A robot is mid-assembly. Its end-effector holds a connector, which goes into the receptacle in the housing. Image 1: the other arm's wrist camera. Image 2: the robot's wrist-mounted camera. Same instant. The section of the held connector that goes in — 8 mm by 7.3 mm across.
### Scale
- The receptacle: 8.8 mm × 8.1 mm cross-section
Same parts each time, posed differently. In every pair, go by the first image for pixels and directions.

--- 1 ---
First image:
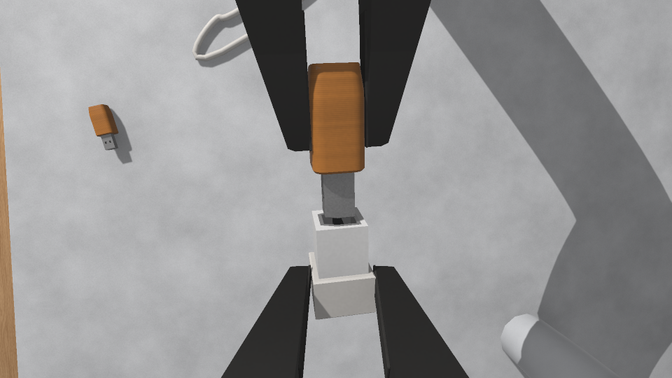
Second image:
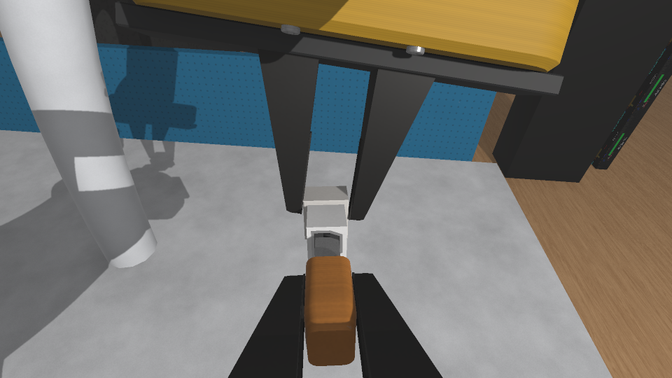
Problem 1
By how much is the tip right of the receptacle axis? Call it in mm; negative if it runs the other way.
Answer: 0.0

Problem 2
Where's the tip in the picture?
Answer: (337, 212)

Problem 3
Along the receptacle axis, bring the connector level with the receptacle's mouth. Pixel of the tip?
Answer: (338, 217)

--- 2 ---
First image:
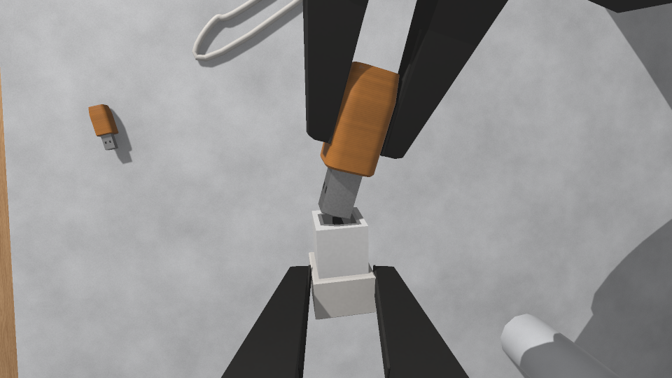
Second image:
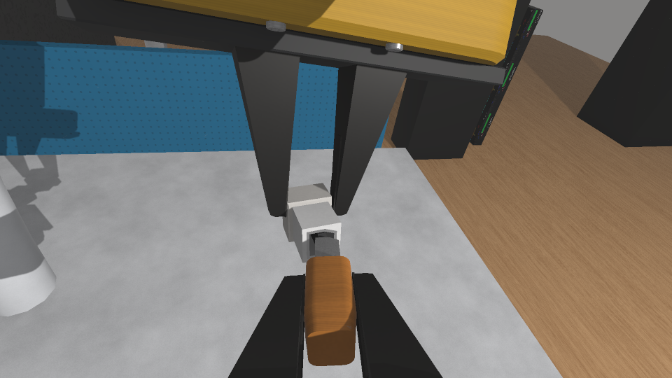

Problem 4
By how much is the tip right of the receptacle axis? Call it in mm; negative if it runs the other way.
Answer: -1.3

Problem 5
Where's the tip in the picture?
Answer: (333, 211)

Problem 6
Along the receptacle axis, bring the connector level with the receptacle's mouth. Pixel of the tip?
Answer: (333, 217)

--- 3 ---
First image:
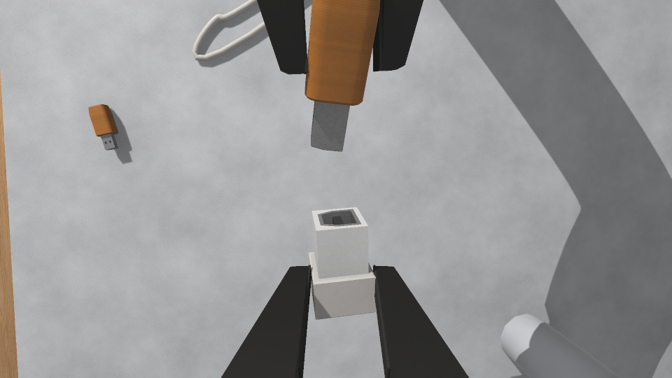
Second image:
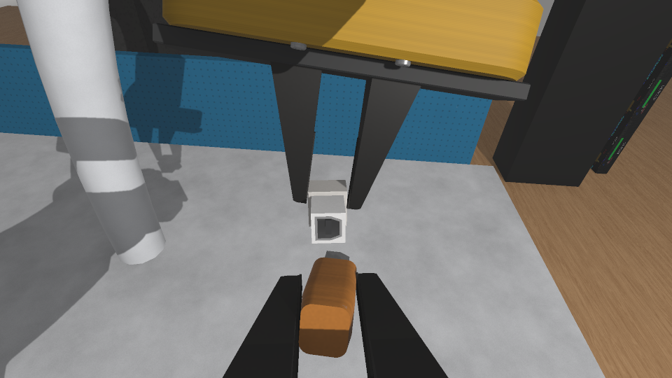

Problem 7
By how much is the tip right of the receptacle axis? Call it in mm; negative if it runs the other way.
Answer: -2.3

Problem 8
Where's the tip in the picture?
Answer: (326, 143)

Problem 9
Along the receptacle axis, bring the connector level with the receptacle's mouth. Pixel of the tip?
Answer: (329, 218)

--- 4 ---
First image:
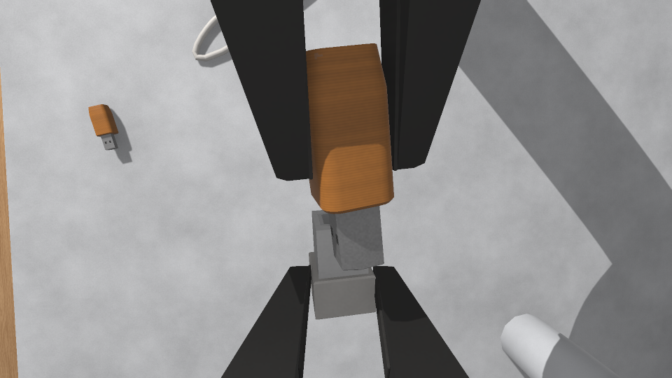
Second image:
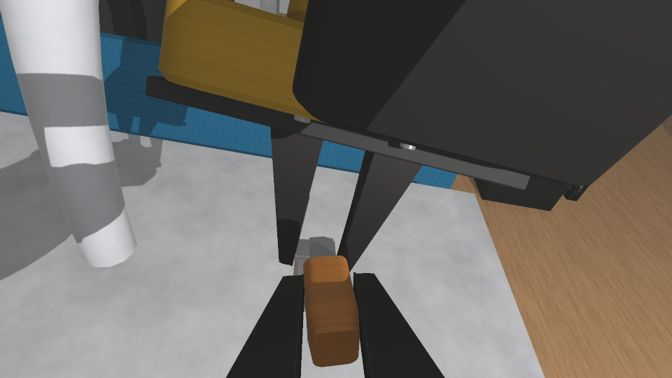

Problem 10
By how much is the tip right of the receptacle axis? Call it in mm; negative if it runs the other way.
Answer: 3.8

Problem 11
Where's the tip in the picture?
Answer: (357, 259)

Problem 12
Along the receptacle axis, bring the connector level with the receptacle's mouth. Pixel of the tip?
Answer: (357, 269)
